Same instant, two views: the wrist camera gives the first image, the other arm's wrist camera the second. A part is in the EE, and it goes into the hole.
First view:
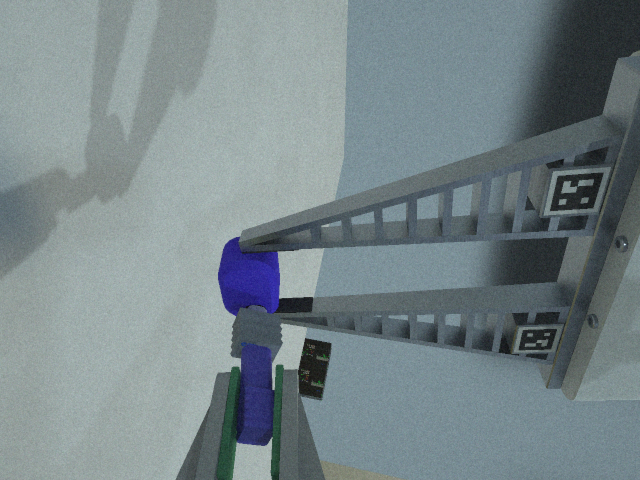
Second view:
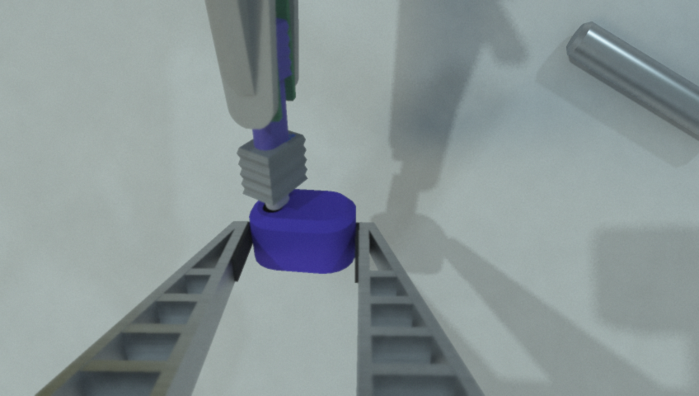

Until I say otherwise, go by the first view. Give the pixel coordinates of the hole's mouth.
(255, 310)
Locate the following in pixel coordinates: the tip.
(256, 310)
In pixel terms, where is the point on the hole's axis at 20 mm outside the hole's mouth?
(250, 354)
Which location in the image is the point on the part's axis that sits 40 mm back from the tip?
(256, 407)
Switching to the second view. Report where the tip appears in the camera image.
(277, 202)
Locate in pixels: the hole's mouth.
(273, 204)
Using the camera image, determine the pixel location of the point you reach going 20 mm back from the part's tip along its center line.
(271, 138)
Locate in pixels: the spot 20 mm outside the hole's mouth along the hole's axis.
(266, 139)
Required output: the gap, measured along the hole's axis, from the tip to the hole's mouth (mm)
1.3 mm
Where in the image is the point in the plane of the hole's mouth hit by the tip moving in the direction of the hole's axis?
(278, 206)
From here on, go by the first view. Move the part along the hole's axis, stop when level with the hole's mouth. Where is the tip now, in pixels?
(257, 307)
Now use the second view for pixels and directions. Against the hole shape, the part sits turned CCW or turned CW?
CW
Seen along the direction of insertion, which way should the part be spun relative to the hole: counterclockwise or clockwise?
It should be spun counterclockwise.
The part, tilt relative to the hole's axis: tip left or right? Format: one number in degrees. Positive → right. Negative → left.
0
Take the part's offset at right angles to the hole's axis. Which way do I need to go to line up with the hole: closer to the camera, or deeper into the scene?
Deeper into the scene.
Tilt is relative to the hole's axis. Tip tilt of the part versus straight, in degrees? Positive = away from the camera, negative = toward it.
+5°
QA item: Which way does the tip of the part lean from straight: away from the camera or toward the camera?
The tip leans 5° away from the camera.
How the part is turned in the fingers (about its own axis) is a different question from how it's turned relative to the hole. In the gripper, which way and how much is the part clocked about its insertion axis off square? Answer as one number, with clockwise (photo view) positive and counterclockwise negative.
24°
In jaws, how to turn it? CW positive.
-24°
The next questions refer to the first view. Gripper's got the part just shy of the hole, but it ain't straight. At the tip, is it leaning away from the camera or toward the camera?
Away
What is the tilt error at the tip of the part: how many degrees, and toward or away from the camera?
2° away from the camera
